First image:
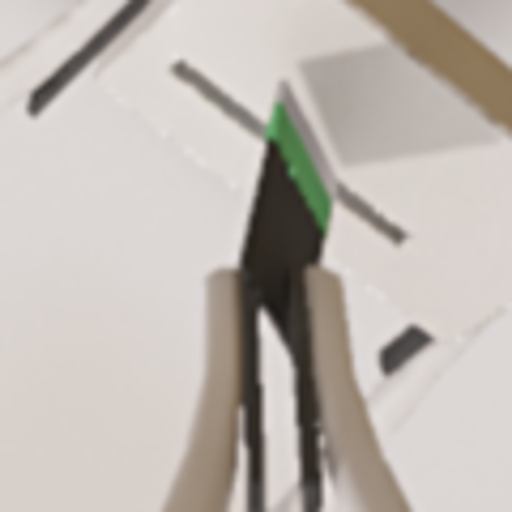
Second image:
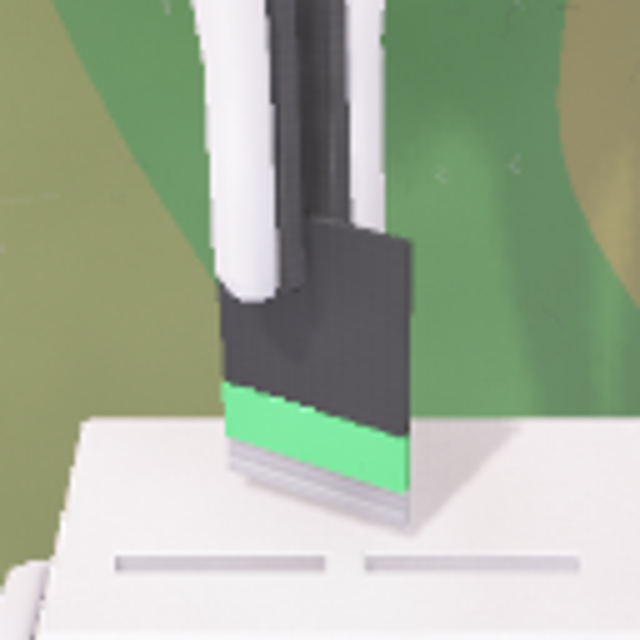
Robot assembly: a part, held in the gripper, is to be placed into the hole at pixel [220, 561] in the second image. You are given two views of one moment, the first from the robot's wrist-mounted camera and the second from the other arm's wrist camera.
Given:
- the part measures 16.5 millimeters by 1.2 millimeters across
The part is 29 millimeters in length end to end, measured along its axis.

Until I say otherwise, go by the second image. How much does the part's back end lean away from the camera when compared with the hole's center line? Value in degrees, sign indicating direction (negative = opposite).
-7

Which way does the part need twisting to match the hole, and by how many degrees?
Counterclockwise, 26°

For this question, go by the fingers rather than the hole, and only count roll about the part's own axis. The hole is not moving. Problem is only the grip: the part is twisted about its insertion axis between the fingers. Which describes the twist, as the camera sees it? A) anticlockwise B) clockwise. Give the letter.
A

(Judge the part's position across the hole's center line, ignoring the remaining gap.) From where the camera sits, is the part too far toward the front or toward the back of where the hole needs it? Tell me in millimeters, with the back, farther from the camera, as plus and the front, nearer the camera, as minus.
+5.1 mm

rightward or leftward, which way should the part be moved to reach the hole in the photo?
leftward

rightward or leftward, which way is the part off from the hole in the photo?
rightward
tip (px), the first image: [308, 131]
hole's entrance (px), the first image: [229, 107]
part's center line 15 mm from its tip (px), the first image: [290, 220]
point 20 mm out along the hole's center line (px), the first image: [214, 214]
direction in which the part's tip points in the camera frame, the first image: [0.19, -0.58, 0.79]
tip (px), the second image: [317, 494]
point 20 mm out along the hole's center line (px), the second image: [212, 359]
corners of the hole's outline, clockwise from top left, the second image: [115, 552], [327, 552], [327, 570], [112, 570]
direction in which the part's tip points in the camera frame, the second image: [0.01, 0.82, 0.58]
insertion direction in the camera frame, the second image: [0.00, 0.88, 0.47]
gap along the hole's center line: 2.6 mm
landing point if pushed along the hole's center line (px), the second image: [317, 519]
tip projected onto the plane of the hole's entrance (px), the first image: [309, 118]

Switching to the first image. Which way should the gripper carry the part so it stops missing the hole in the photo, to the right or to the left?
It should carry it to the left.

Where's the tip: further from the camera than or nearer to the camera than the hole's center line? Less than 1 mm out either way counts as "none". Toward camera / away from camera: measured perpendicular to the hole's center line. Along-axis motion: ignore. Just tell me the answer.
none

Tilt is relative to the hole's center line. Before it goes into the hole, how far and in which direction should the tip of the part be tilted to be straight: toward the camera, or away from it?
5° away from the camera

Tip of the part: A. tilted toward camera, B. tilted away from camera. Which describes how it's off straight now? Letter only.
A

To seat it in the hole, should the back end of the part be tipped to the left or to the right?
right

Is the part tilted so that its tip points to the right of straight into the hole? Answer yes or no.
yes
